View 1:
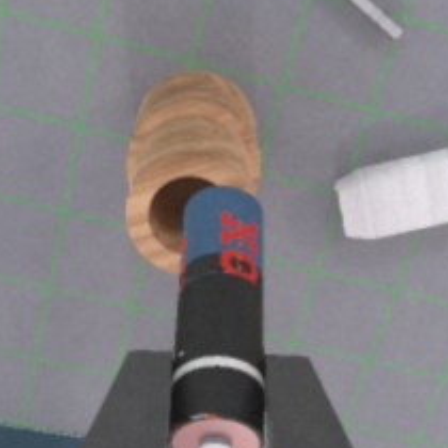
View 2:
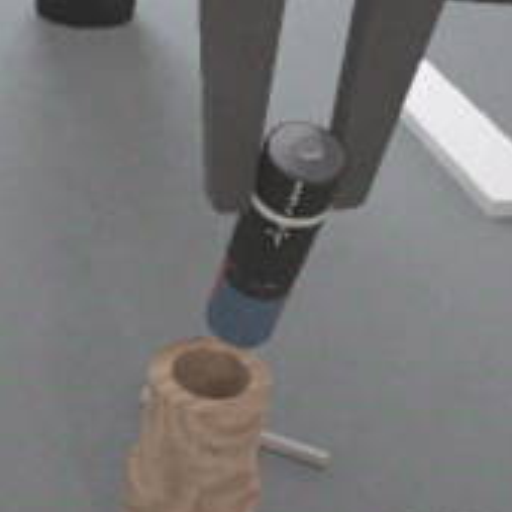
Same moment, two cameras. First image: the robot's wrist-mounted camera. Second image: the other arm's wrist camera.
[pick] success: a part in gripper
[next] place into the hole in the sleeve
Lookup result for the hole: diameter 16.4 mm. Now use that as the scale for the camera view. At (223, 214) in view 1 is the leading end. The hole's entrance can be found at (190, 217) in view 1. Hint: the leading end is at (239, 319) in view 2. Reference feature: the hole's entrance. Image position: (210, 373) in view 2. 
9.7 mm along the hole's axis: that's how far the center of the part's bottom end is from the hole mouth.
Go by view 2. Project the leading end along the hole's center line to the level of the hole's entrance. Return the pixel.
(232, 357)
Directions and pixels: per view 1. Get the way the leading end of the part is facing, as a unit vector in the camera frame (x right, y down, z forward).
[0.00, -0.76, 0.65]
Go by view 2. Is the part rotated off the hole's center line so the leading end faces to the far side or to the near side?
far side
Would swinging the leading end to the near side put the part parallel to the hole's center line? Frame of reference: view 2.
yes
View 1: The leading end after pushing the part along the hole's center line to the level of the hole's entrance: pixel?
(223, 195)
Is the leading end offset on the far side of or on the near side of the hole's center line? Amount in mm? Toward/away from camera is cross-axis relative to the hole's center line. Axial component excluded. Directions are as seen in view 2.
7 mm to the far side
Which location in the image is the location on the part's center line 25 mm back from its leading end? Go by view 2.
(269, 244)
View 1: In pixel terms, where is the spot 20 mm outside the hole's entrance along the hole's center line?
(187, 260)
